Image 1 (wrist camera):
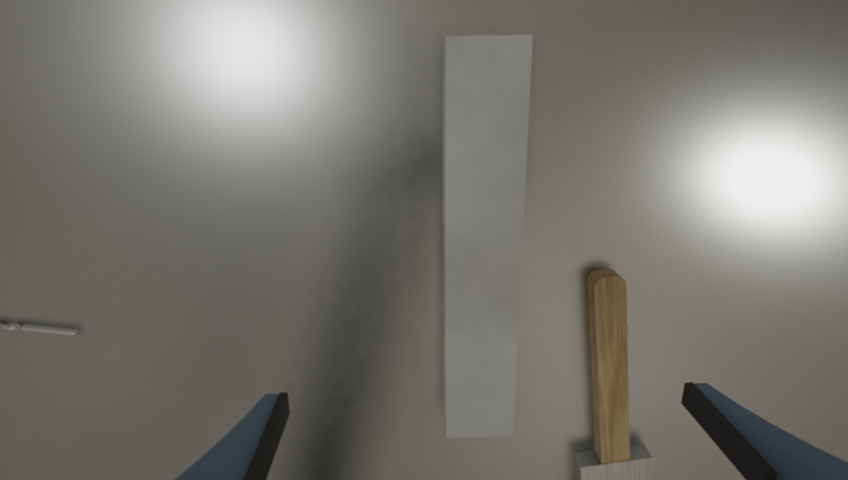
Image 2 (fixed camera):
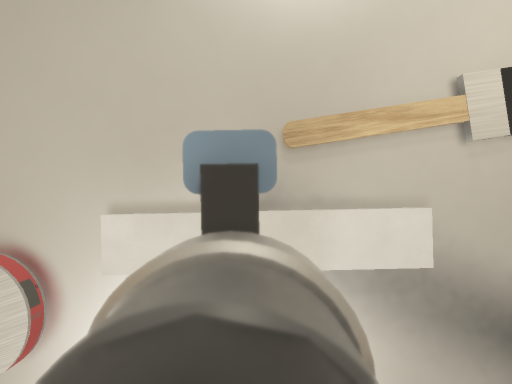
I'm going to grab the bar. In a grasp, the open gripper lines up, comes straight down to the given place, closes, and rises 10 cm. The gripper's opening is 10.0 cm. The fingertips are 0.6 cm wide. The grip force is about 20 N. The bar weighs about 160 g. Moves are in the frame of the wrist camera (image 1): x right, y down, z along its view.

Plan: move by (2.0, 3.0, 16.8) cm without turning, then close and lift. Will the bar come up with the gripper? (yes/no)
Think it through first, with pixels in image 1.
Open fingertips: (399, 360) and (568, 356)
Their height above the table: 0.9 cm
Way in: clear.
The fingers overlap it by 1.0 cm from their tips.
Width at the pads: 4.0 cm
Once gripped, the pads press on it head-on.
Weight: about 160 g
Center of mass: (481, 256), 6.4 cm horizontally from the middle of where it's gripped
The pads can hold that.
Answer: yes

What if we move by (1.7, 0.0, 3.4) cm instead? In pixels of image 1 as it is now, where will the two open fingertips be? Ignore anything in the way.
(371, 367) and (681, 360)

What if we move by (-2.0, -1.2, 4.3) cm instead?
(262, 324) and (557, 317)

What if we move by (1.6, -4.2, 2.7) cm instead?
(365, 236) and (688, 231)

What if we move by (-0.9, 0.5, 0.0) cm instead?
(252, 423) and (645, 412)
